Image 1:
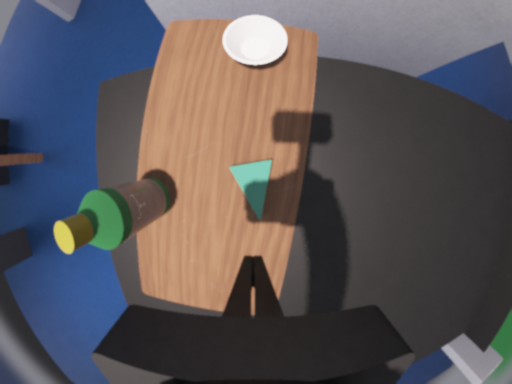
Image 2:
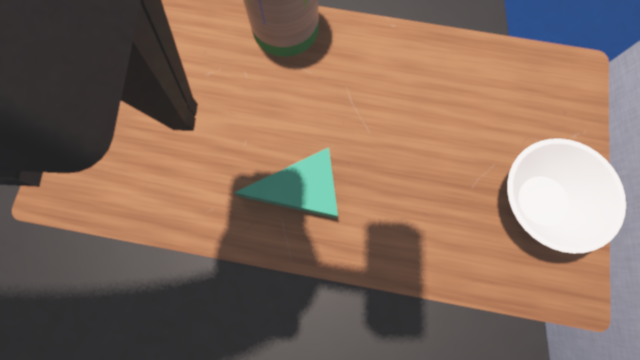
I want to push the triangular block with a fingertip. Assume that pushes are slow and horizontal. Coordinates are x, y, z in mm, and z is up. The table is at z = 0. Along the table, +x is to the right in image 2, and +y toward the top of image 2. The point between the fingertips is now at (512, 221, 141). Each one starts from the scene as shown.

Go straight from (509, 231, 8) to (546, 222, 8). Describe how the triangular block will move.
It slides, and turns counterclockwise by about 20° (seen from above).

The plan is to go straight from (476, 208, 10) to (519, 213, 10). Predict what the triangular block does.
It slides along with almost no turn.
